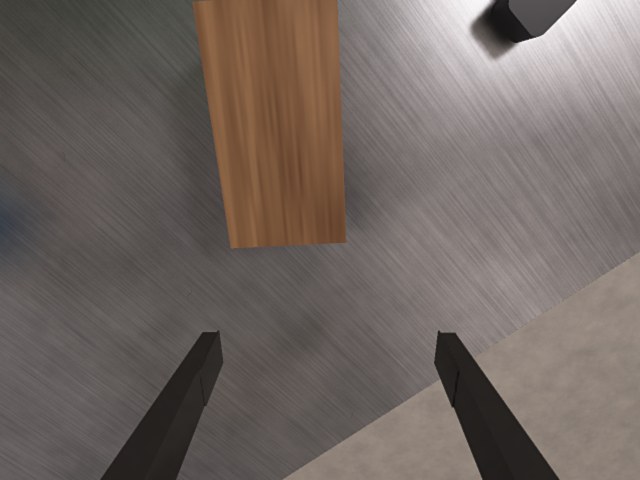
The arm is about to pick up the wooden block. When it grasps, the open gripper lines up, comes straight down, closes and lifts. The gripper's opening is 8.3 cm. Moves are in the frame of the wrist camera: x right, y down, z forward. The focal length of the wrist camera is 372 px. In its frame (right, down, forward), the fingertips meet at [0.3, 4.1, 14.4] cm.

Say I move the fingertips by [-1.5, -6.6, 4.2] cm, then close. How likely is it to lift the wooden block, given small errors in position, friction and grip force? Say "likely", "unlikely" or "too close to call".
likely
